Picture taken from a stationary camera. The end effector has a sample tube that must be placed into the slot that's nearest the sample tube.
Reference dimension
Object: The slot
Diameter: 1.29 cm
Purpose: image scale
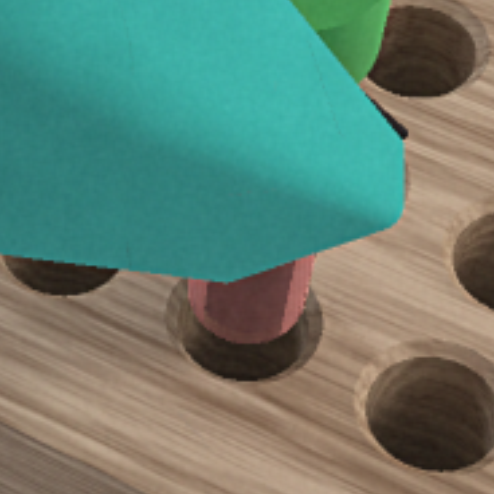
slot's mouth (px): (243, 318)
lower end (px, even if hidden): (246, 291)
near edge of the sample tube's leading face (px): (240, 341)
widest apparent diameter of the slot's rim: 133 px
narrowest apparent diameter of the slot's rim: 108 px
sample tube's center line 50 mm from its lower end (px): (282, 68)
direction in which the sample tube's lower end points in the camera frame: [0.09, 0.38, 0.92]
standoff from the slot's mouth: 4.1 mm
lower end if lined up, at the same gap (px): (246, 295)
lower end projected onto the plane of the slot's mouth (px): (244, 315)

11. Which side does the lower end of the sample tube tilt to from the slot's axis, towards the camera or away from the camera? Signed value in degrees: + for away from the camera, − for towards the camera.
14

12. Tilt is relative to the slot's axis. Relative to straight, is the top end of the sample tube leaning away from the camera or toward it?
It leans 14 degrees toward the camera.
